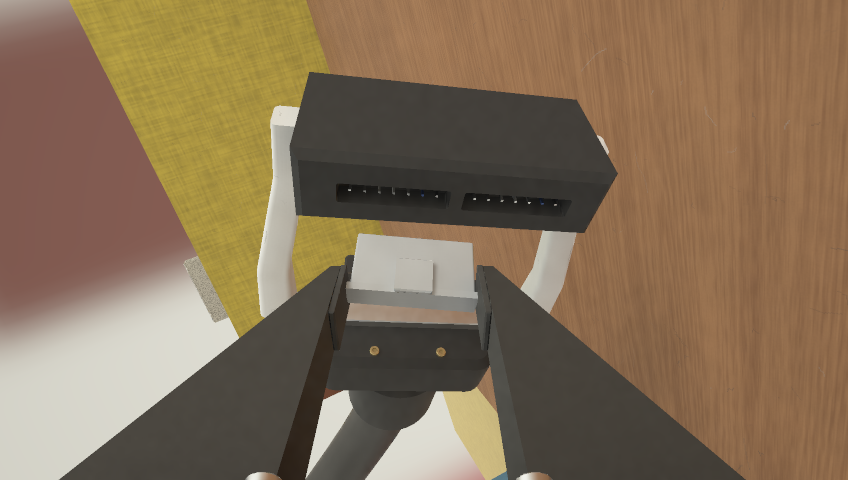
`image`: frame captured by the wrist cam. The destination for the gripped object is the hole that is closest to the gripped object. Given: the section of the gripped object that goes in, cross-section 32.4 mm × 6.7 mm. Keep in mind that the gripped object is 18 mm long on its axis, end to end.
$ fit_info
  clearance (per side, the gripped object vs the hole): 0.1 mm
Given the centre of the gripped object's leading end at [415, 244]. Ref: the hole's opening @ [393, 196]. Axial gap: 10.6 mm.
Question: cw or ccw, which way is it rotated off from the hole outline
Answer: ccw
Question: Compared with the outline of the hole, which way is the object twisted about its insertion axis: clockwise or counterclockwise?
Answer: It's twisted counterclockwise.
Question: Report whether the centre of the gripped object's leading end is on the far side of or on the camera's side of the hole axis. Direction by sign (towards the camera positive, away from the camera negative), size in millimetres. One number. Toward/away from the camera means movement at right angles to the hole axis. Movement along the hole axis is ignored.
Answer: -9.0
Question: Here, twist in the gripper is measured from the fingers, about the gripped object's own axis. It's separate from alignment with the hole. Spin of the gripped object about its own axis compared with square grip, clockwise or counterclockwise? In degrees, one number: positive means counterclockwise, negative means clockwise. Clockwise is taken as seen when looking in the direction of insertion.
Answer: -5
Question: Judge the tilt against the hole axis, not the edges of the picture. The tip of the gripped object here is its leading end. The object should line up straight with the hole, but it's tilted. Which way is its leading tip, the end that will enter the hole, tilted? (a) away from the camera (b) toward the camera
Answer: b
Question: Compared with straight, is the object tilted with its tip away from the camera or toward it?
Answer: It's tilted with its tip toward the camera.
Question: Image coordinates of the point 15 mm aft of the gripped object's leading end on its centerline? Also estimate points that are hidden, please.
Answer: [412, 289]
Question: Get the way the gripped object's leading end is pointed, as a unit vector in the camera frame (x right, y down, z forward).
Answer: [0.04, -0.78, 0.62]
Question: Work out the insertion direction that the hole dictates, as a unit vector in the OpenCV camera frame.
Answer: [-0.05, -0.73, 0.68]
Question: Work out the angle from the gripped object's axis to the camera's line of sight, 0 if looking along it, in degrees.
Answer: 52°
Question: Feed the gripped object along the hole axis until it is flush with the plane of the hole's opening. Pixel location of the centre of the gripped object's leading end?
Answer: [414, 218]
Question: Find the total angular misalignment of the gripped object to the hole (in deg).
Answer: 7°
